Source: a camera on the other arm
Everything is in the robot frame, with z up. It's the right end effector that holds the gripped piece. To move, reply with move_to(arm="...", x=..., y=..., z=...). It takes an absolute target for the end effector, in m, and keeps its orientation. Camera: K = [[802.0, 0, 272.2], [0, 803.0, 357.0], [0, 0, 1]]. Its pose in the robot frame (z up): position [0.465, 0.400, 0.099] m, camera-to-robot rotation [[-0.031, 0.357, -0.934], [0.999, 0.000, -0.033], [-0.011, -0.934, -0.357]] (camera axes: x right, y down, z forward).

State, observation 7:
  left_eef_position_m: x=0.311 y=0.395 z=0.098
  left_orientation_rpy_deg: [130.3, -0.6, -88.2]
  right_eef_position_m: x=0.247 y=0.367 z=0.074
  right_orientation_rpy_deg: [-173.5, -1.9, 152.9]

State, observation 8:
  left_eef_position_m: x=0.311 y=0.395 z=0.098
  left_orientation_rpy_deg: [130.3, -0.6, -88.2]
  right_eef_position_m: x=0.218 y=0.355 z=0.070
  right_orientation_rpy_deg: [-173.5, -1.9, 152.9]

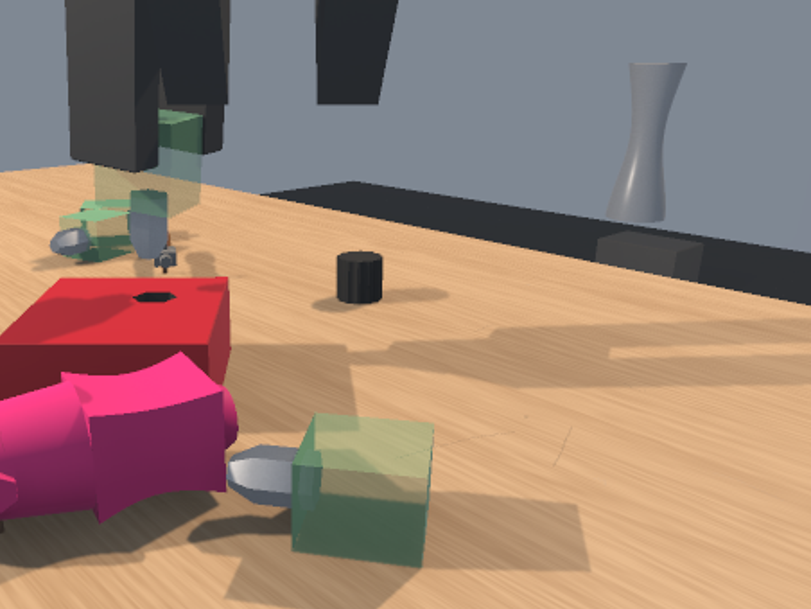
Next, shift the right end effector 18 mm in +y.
move_to(arm="right", x=0.218, y=0.373, z=0.070)
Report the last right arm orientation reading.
[-173.5, -1.9, 152.9]
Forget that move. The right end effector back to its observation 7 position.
move_to(arm="right", x=0.247, y=0.367, z=0.074)
